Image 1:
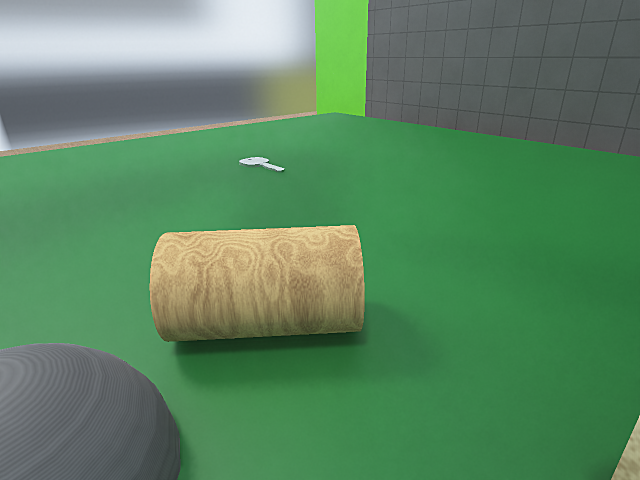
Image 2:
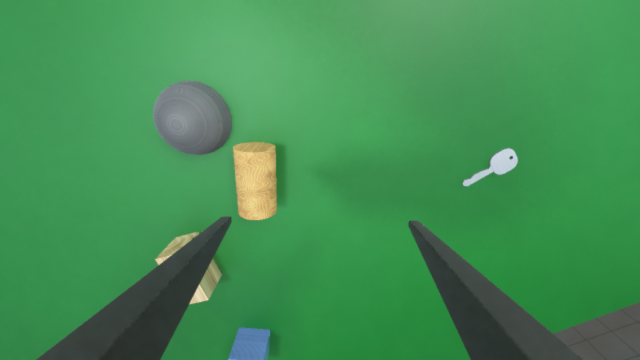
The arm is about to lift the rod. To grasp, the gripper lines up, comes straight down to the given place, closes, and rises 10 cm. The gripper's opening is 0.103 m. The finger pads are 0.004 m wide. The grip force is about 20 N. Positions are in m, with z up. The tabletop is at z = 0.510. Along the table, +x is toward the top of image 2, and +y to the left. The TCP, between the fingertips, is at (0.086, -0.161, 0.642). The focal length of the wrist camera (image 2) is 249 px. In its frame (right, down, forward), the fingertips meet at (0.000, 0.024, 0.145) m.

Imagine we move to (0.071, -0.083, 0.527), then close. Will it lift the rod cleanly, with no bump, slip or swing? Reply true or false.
true
